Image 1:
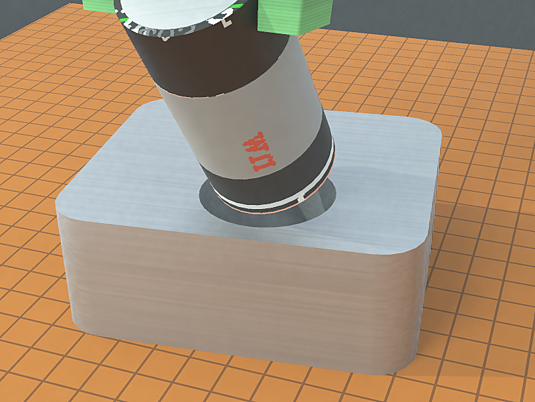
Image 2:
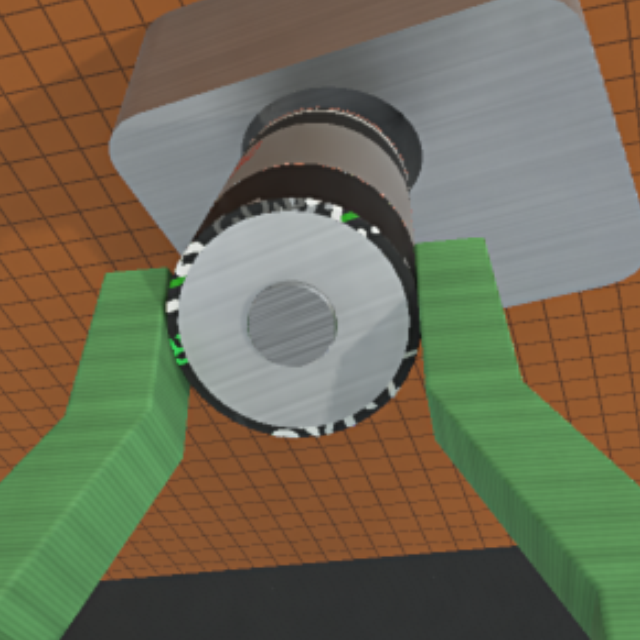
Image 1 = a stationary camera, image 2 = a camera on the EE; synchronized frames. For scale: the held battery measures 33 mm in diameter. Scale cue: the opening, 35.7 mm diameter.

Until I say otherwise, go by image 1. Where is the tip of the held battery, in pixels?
[272, 161]
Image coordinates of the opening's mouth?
[267, 192]
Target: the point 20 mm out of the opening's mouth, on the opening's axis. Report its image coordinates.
[266, 121]
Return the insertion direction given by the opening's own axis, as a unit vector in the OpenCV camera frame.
[0.01, 0.87, 0.49]
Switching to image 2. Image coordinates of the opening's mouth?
[331, 158]
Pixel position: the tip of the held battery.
[321, 191]
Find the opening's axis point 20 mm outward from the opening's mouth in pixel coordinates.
[327, 232]
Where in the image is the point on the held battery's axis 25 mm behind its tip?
[312, 233]
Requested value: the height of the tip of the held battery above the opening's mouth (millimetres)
9
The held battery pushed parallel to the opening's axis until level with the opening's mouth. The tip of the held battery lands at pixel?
[323, 159]
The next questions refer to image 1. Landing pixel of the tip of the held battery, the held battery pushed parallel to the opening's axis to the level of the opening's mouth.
[272, 193]
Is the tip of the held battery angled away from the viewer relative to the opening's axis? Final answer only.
yes
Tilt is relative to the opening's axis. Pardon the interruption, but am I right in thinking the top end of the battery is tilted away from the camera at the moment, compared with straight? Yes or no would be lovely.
No
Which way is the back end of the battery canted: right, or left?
It's canted left.
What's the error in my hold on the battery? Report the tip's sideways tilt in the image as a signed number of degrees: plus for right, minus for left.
15.6°
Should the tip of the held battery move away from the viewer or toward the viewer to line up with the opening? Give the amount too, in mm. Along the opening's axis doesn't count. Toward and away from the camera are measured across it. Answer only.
1 mm away
